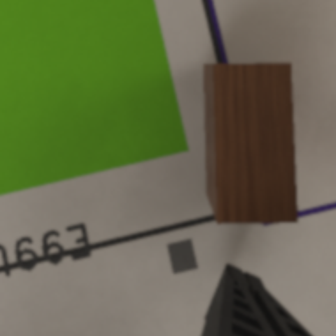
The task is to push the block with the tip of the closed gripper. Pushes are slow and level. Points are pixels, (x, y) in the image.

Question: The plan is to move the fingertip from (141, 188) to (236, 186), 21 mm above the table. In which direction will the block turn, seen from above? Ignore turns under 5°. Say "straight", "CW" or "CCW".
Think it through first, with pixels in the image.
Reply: In the image, it goes mostly right.
The center of mass is at (245, 134).
The push's line passes below the center of mass.
Pushing right, below the center of mass, turns it counterclockwise.
Answer: CCW
